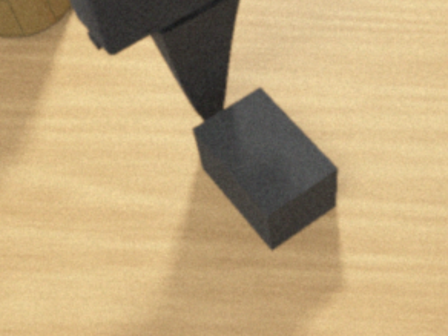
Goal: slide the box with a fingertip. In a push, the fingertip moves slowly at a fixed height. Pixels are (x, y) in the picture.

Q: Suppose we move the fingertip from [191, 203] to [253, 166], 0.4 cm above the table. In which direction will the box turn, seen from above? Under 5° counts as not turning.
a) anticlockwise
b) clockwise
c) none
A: b
